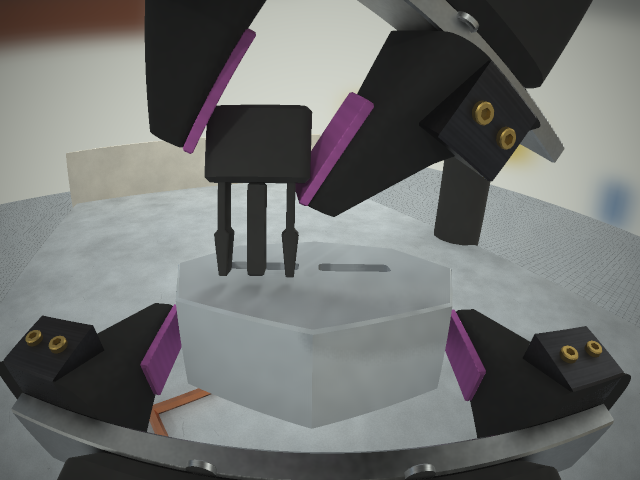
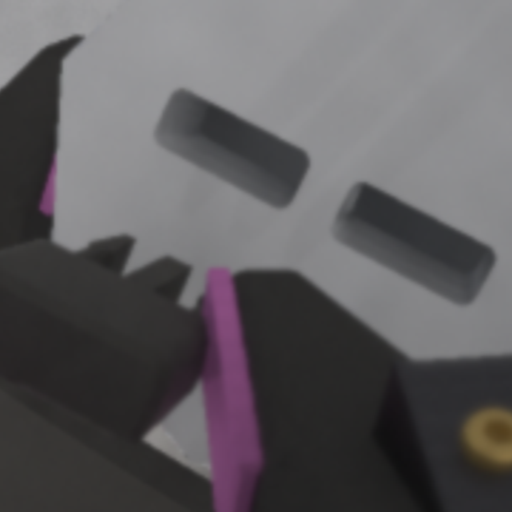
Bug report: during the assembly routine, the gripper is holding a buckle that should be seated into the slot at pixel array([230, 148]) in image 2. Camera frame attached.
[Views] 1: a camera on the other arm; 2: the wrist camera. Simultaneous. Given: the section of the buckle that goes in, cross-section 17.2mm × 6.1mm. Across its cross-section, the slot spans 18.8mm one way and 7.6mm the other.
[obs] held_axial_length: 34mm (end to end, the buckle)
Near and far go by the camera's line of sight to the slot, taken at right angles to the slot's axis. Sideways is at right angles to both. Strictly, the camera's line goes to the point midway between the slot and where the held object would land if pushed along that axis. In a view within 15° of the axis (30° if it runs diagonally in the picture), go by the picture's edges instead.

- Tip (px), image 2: (172, 283)
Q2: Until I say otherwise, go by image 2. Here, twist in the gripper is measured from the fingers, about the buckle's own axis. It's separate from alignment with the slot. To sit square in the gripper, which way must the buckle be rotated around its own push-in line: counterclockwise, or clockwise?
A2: It must be rotated counterclockwise, by 20 degrees.
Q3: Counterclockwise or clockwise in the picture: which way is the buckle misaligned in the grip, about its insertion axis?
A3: clockwise
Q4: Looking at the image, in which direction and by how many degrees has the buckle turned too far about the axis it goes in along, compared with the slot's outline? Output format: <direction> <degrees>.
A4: counterclockwise 4
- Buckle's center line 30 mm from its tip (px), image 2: (66, 341)
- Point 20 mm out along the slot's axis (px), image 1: (262, 189)
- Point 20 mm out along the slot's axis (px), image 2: (174, 161)
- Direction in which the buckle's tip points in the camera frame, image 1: [-0.03, 0.99, 0.14]
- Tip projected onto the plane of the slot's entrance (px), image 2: (179, 278)
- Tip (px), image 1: (257, 273)
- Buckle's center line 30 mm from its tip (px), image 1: (259, 129)
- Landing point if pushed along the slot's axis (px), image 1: (257, 285)
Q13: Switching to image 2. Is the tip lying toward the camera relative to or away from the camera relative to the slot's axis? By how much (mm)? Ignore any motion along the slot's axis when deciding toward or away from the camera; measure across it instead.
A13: Away, 12 mm
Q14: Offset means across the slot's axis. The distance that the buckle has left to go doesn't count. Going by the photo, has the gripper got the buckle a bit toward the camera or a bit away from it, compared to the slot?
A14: A bit away from the camera, 12 mm.
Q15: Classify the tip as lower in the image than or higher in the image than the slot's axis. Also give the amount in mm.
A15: Lower, 12 mm
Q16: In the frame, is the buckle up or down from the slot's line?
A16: It's down from the line in the frame.
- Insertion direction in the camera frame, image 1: [-0.02, 0.98, 0.17]
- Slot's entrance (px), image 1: (263, 265)
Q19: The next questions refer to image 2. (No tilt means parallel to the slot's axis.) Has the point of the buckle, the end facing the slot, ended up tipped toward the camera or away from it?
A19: Away from it
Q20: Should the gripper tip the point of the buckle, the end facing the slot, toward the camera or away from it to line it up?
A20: Toward the camera
